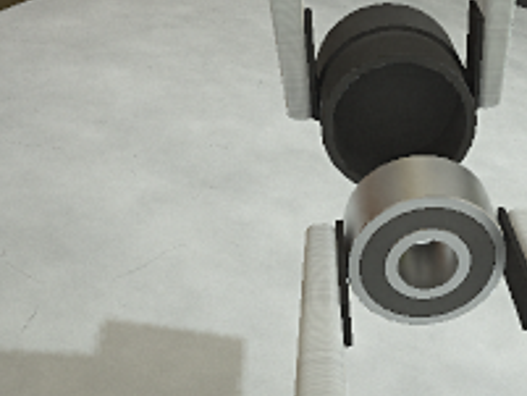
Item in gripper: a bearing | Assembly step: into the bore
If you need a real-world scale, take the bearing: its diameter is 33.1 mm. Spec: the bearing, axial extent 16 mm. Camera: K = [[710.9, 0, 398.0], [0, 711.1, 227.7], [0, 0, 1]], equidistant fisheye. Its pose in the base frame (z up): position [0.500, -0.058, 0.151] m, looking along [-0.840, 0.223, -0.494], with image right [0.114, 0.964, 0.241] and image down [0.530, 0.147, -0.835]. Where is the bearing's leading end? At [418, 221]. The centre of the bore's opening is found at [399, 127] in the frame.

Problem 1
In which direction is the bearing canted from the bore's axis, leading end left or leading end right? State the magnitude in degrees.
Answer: 0 deg
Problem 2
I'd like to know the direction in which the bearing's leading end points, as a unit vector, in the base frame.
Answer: [-1.00, 0.00, 0.04]
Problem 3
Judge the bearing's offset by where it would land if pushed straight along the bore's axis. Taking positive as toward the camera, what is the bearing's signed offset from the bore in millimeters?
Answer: -10.1 mm
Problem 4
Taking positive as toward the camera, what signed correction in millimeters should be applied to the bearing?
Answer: +10.1 mm
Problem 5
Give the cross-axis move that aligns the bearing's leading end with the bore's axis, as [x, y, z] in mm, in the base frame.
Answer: [0.4, -3.7, 9.4]
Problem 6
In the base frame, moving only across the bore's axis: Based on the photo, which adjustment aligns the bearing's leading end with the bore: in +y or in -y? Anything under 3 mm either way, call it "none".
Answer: -y
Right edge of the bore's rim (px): [466, 112]
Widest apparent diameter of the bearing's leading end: 148 px
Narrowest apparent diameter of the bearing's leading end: 122 px
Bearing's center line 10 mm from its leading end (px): [424, 247]
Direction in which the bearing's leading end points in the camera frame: [-0.10, -0.56, 0.82]
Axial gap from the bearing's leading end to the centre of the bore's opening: 26.6 mm
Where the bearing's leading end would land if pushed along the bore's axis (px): [404, 162]
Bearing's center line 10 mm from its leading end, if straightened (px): [424, 247]
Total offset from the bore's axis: 10.1 mm
